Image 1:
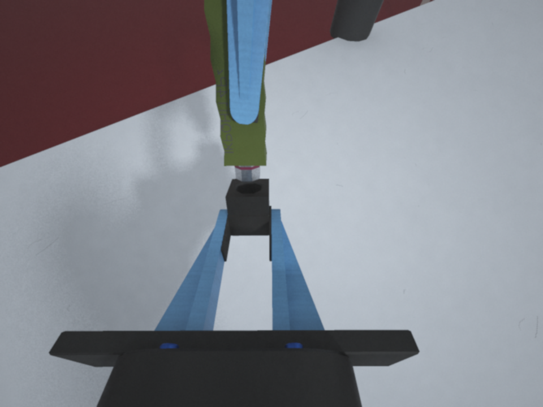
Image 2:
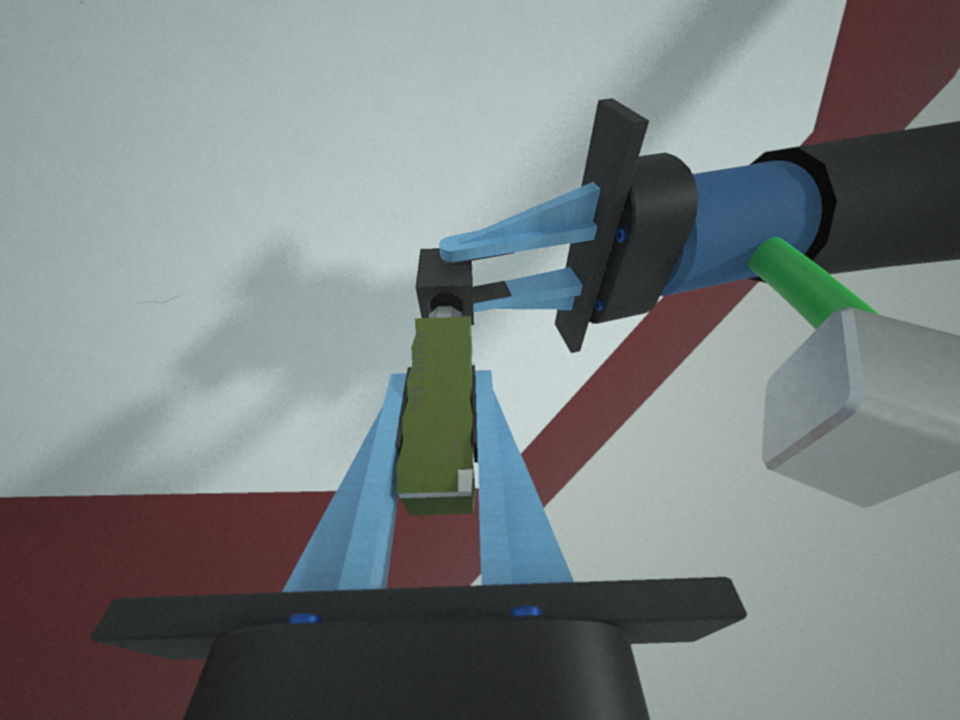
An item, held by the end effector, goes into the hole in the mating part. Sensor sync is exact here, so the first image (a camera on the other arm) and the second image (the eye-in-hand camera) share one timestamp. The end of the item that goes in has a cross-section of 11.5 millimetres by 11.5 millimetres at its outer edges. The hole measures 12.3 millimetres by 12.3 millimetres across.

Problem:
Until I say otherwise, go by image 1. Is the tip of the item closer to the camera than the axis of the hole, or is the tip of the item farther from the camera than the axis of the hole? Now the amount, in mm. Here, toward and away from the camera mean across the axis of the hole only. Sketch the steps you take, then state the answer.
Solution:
Image 1: leading end at [248, 176], hole at [249, 186]
Image 2: leading end at [446, 317], hole at [446, 307]
Let g be the gap along the axis, d the offset away from image 1's camera, and s the offset to the right in image 1
s ≈ 0.0 mm
In image 1 it looks 4.9 mm out along the axis: 0.89 g + 0.45 d = 4.9
In image 2 it looks 0.0 mm across the axis (right is positive): -0.97 d - 0.24 s = 0.0
Solving: g = 5.5 mm, d = 0.0 mm
Answer: 0.0 mm
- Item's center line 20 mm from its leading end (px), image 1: [245, 135]
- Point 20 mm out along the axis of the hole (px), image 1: [246, 147]
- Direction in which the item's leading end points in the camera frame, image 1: [0.01, 0.86, 0.51]
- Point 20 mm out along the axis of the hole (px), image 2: [444, 348]
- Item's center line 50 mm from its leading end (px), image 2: [440, 446]
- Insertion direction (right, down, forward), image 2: [-0.03, -0.77, 0.64]
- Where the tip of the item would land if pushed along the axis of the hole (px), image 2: [446, 307]
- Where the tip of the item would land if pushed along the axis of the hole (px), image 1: [249, 186]
